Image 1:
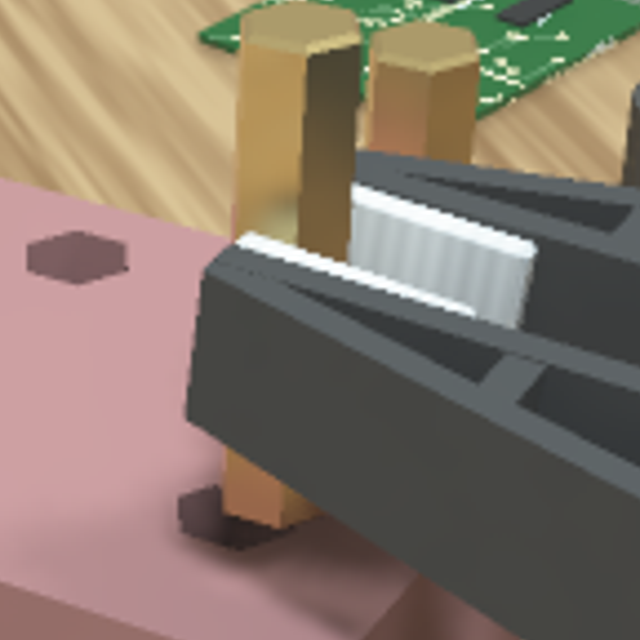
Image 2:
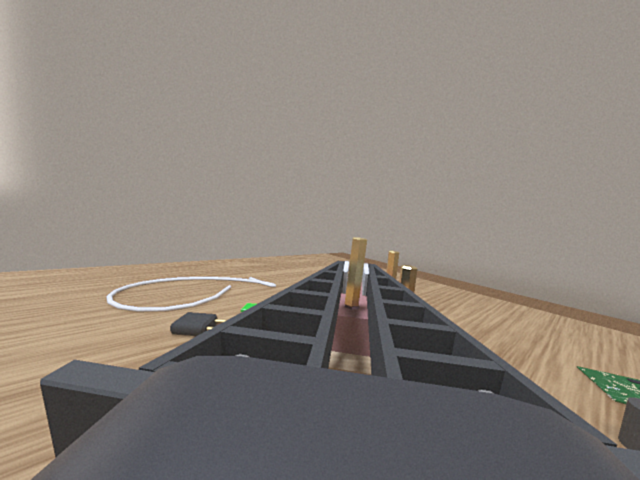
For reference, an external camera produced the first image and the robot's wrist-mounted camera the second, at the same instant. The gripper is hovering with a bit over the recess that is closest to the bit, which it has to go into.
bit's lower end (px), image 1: [275, 502]
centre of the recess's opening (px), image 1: [236, 514]
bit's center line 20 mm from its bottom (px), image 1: [288, 269]
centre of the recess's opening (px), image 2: [352, 306]
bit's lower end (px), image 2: [351, 304]
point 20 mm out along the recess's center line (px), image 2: [355, 274]
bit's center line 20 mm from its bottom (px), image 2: [355, 271]
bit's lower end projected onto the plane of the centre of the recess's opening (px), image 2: [351, 308]
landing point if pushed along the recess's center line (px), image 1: [273, 530]
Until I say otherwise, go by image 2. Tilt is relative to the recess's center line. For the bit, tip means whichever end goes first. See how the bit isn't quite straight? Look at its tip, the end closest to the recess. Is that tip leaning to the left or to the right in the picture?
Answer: Left
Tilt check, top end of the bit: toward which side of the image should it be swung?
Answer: Left
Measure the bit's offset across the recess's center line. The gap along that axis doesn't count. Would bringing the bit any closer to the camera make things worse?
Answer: Yes
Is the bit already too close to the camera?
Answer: Yes
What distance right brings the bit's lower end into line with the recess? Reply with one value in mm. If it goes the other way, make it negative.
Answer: +0.6
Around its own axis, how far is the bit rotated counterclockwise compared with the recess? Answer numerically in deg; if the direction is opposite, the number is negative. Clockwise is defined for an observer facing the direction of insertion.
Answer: +1
